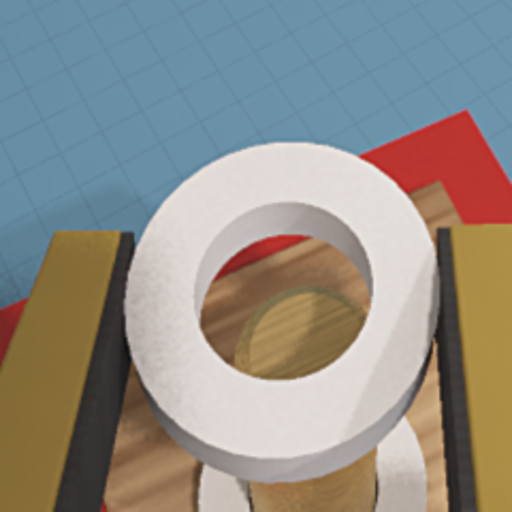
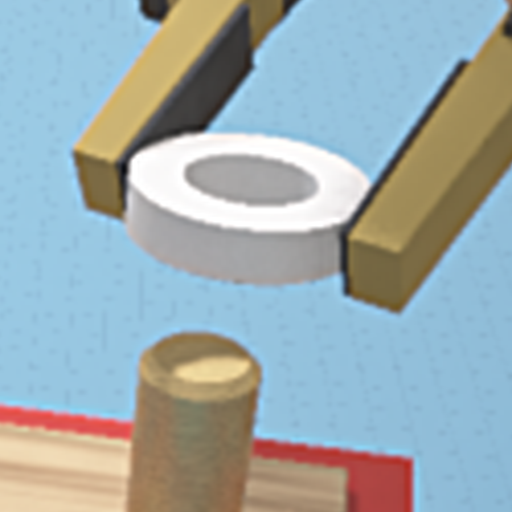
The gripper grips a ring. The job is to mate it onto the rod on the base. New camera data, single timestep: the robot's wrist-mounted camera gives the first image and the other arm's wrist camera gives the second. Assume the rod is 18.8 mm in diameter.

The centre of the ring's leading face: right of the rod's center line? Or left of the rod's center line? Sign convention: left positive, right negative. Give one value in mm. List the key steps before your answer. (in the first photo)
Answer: Lower end at (286, 317), rod at (307, 350)
Gap along the axis ≈ 19.7 mm
Pushed straight on, it lands at (290, 388)
Its miss has a component of 18.9 px left
Scale that way ≈ 8.01 px/mm
Offset = 18.9 / 8.01 = 2.4 mm
Final answer: 2.4

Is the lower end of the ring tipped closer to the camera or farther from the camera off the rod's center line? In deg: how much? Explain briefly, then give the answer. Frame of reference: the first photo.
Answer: Lower end at (286, 317)
10 mm back along its center line: (283, 281)
If it were straight, that would be at (283, 276)
The difference has a component of 5.1 px closer to the camera
At about 8.86 px/mm, that's 5.1 / 8.86 = 0.6 mm
Its back end leans asin(0.6 / 10) = 3° that way, so its lower end points farther from the camera
Final answer: 3 deg farther

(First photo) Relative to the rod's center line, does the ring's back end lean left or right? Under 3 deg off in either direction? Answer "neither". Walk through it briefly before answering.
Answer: Lower end at (286, 317)
10 mm back along its center line: (283, 281)
If it were straight, that would be at (283, 276)
The difference has a component of 0.1 px left
At about 9.22 px/mm, that's 0.1 / 9.22 = 0.0 mm
Its back end leans asin(0.0 / 10) = 0° that way
Final answer: neither

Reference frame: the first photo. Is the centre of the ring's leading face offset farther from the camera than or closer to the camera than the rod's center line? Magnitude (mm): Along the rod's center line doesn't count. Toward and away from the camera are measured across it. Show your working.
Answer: The first photo: lower end at (286, 317), rod at (307, 350)
The second photo: lower end at (242, 233), rod at (201, 355)
Let g be the gap along the axis, d the offset away from the first photo's camera, and s the offset to the right in the first photo
s ≈ -2.4 mm
In the first photo it looks 3.6 mm out along the axis: 0.39 g + 0.92 d + 0.01 s = 3.6
In the second photo it looks 18.5 mm out along the axis: 0.85 g - 0.49 d + 0.19 s = 18.5
Solving: g = 19.7 mm, d = -4.4 mm
Final answer: 4.4 mm closer
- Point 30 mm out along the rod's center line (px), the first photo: (302, 234)
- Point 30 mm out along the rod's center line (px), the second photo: (222, 176)
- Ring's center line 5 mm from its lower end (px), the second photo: (247, 202)
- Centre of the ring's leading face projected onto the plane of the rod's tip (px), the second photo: (228, 347)

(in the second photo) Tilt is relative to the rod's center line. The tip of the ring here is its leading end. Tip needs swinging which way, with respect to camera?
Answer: Away from the camera.

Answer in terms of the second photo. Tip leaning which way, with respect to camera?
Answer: Toward the camera.

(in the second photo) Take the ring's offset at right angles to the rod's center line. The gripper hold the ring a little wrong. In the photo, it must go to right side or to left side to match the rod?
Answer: Left side

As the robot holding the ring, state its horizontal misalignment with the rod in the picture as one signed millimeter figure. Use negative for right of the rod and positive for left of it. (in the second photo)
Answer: -3.8 mm
